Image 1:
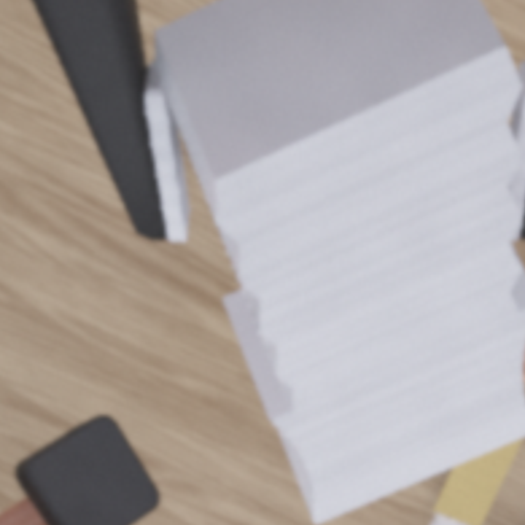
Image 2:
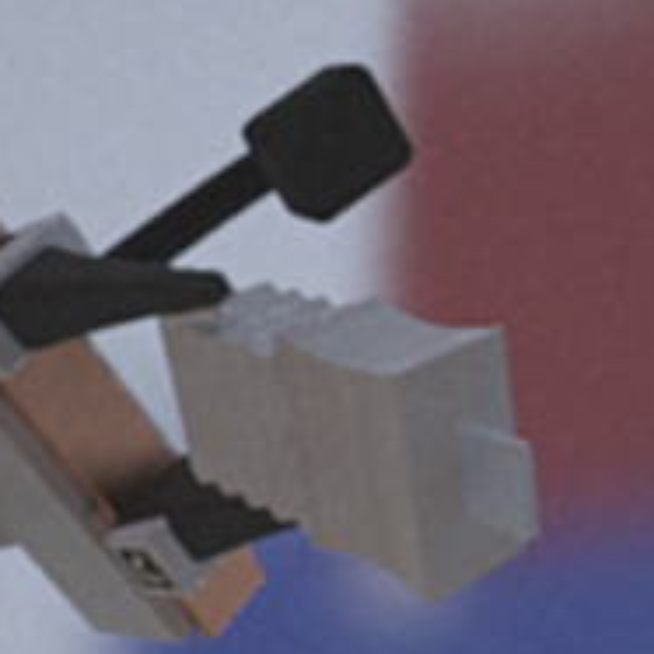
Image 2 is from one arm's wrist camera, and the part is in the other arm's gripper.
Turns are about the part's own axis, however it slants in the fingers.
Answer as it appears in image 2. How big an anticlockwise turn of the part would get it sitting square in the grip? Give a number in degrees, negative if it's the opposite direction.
20
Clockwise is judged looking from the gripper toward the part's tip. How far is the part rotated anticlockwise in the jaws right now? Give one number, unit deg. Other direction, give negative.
20
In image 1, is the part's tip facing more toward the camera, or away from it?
Away
